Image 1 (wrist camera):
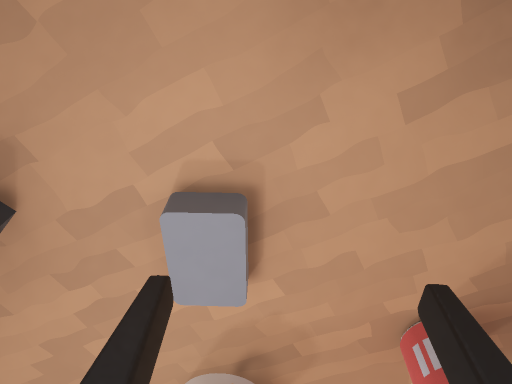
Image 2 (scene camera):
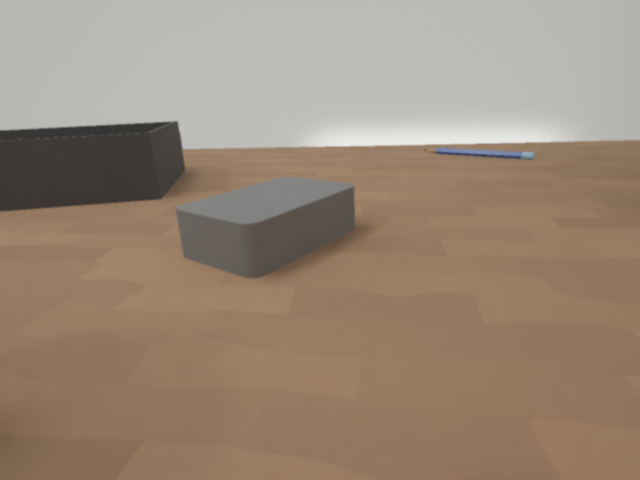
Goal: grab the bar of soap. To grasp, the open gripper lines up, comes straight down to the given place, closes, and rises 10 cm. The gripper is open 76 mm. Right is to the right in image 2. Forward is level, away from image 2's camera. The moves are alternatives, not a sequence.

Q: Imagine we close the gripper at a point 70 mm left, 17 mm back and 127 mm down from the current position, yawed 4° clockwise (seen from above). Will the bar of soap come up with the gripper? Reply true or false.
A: true

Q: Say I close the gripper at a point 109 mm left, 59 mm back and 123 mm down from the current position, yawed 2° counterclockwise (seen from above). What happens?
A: It's held firmly, and lifts cleanly.

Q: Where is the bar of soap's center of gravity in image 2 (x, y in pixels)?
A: (273, 218)
